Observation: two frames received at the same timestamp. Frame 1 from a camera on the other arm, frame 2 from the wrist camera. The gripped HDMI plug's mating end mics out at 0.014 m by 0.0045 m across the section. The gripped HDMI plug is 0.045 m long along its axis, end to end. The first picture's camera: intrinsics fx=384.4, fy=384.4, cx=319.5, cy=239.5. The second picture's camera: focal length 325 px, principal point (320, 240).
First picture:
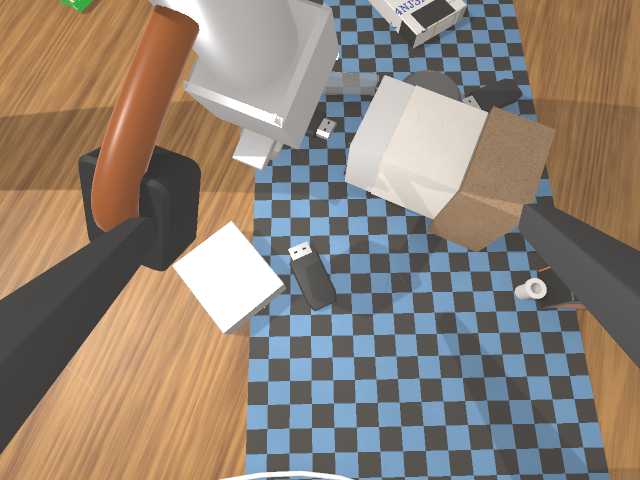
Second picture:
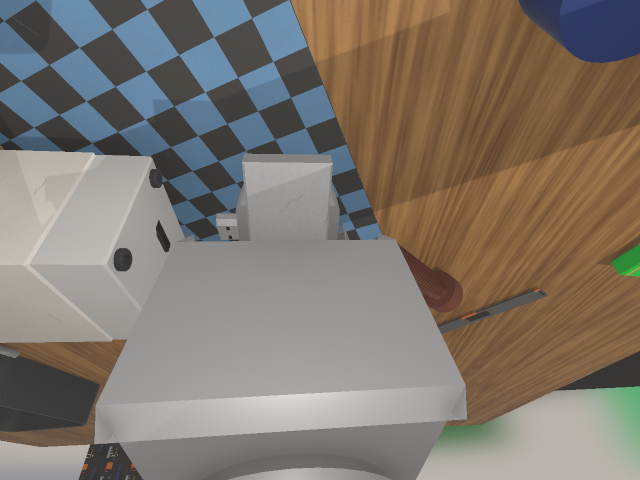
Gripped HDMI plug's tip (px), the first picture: (332, 130)
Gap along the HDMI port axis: 20.7 mm
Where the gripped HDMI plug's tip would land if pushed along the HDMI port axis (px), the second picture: (165, 227)
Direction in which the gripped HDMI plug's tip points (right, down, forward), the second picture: [-1.00, 0.01, -0.10]
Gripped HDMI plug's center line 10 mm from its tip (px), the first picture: (319, 125)
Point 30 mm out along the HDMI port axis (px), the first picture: (320, 120)
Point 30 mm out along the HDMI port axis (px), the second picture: (241, 239)
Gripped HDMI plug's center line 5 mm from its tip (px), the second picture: (231, 228)
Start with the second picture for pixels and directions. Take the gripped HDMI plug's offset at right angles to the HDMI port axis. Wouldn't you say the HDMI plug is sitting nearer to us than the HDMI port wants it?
No
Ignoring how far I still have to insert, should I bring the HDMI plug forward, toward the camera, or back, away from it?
I should bring it forward.
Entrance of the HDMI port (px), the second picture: (163, 238)
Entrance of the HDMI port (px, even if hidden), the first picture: (361, 137)
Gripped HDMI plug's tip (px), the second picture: (218, 228)
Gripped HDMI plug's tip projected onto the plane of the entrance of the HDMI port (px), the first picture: (360, 141)
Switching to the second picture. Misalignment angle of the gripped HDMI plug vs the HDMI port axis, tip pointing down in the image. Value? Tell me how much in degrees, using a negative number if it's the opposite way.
1.3
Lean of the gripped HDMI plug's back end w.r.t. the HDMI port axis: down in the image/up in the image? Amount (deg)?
Up, 1.3°
